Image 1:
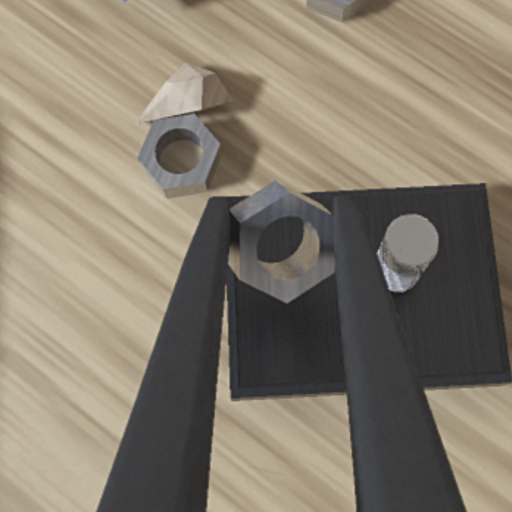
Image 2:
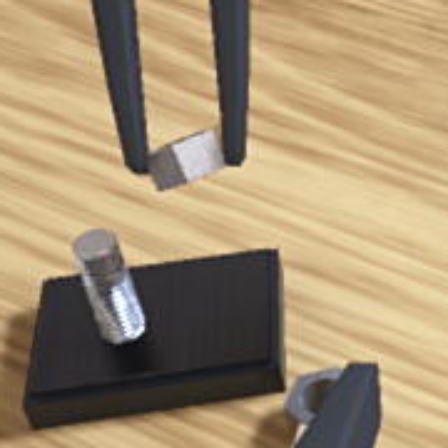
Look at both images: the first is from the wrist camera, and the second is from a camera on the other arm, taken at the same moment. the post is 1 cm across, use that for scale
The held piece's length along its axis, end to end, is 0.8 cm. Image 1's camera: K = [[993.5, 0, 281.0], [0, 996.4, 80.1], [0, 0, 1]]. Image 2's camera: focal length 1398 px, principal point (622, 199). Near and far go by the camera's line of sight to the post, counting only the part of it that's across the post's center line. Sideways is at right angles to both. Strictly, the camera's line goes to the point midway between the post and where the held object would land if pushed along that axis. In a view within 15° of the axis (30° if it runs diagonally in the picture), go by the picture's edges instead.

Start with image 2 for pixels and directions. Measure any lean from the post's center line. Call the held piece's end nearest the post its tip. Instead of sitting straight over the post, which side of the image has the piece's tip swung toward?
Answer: Right

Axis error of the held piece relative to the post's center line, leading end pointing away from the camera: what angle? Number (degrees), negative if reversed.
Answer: -33

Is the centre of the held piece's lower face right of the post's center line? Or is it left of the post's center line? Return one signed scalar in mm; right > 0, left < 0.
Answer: 25

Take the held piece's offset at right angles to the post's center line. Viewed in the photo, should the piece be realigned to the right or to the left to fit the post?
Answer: Left
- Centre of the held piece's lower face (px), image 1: (274, 232)
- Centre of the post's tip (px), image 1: (412, 239)
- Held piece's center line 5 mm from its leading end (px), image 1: (282, 241)
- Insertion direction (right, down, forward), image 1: [0.00, 0.37, 0.93]
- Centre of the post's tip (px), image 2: (93, 241)
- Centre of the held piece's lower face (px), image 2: (197, 176)
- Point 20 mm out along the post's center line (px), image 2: (70, 172)
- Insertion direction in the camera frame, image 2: [0.01, 0.76, 0.65]
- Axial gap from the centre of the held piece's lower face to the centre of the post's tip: 14 mm
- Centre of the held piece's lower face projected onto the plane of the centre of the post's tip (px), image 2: (210, 224)
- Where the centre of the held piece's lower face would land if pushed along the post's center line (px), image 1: (274, 250)

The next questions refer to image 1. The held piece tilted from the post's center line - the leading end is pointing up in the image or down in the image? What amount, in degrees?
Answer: 29 degrees up

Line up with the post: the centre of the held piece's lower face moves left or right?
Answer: Right

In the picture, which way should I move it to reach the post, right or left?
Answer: right
